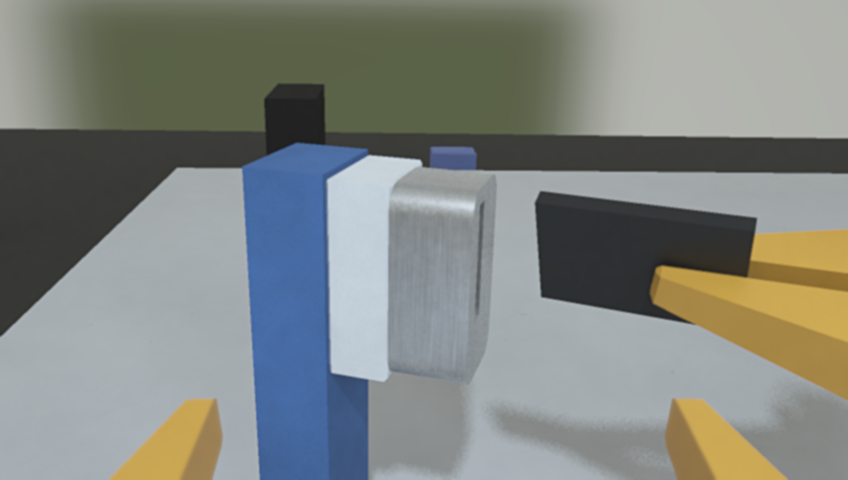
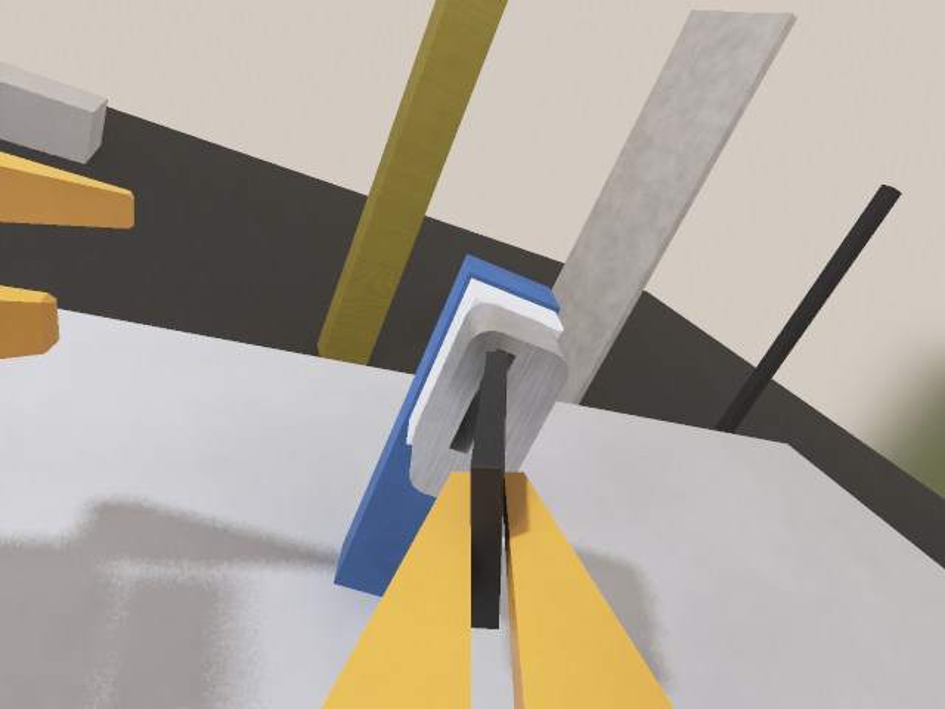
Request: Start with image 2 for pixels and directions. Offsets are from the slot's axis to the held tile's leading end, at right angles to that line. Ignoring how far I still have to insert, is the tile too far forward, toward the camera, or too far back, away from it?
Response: It's too far forward.
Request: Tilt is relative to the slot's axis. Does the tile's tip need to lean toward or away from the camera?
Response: It needs to lean toward the camera.
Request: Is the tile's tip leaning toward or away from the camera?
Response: It's leaning away from the camera.
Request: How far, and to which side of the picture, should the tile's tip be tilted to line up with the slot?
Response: 5.9° to the left
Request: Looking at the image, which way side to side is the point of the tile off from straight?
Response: Right
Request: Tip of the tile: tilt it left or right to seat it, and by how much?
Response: Left by 5.9°
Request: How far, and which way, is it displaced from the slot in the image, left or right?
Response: 4.3 mm right
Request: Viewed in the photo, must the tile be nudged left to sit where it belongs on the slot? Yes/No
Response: Yes
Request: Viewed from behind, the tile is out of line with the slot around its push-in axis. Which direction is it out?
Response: Counterclockwise
